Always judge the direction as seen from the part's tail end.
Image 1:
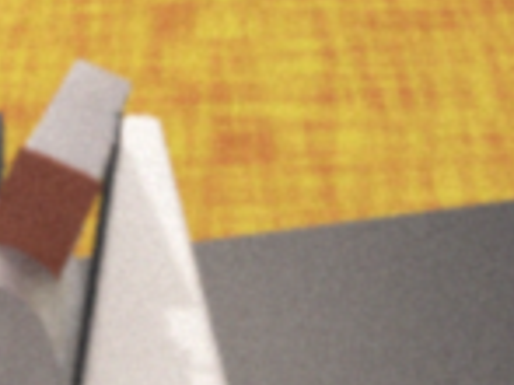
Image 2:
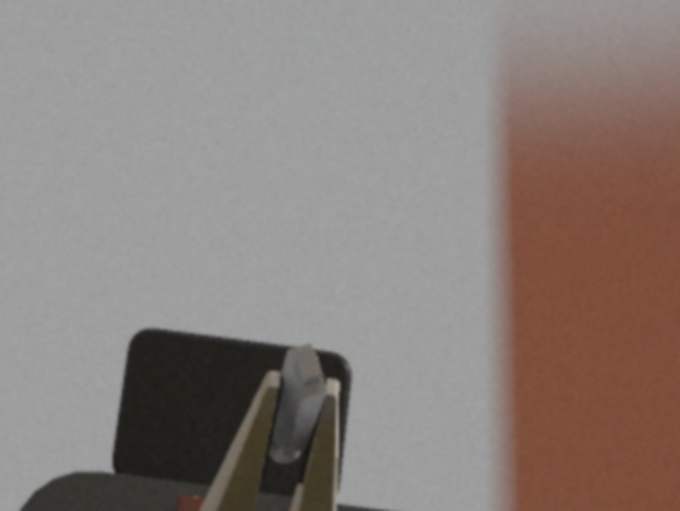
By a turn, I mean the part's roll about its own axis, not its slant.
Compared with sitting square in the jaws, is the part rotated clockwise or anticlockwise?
Clockwise

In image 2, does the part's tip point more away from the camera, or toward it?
Toward

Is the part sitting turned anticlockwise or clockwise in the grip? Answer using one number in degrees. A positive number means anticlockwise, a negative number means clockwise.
-24.4
